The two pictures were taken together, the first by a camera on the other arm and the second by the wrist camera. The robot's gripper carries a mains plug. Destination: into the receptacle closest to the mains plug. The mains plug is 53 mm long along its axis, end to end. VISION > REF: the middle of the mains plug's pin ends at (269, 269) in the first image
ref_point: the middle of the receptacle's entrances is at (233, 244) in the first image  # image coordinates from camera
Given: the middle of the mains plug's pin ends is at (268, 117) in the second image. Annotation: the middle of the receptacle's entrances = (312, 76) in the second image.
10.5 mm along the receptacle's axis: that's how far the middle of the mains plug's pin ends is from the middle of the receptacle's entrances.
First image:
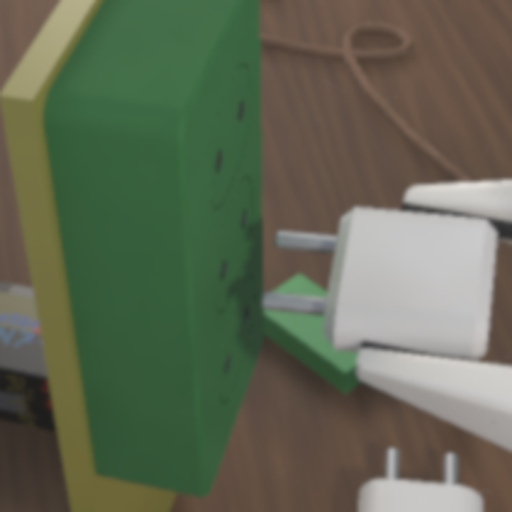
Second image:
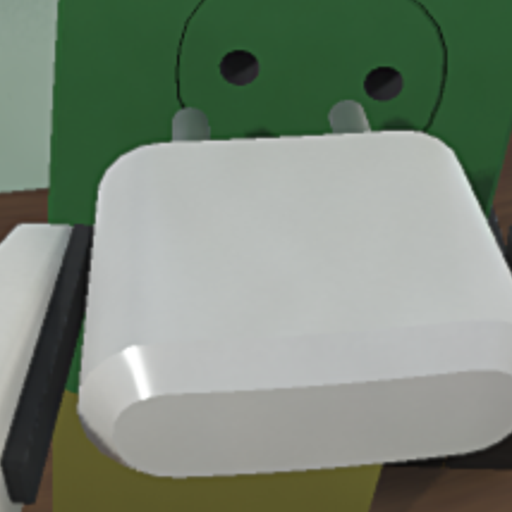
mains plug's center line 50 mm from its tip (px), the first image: (479, 290)
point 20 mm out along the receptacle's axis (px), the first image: (313, 257)
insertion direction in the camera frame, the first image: [-0.95, -0.17, 0.25]
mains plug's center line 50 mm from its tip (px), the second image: (319, 405)
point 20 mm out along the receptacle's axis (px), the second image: (318, 155)
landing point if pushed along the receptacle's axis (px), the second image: (268, 78)
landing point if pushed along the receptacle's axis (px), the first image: (227, 262)

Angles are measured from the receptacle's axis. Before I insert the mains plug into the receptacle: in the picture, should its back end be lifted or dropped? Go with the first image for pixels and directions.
Dropped

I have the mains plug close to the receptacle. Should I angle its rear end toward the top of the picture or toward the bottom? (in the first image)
Bottom

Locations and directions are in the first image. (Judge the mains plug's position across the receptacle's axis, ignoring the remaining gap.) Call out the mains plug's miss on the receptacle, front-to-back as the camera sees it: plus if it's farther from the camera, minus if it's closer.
-3.2 mm

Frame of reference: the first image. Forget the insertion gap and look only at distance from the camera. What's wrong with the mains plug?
Too close to the camera.

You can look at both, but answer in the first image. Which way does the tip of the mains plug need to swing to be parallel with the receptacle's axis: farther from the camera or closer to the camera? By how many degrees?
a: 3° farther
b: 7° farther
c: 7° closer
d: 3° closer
a

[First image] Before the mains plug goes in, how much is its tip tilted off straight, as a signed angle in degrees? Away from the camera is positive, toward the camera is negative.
-3°

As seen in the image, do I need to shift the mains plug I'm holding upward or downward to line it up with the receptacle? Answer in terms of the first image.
upward

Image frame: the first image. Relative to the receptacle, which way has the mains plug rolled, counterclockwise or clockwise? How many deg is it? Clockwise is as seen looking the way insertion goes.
counterclockwise, 8°
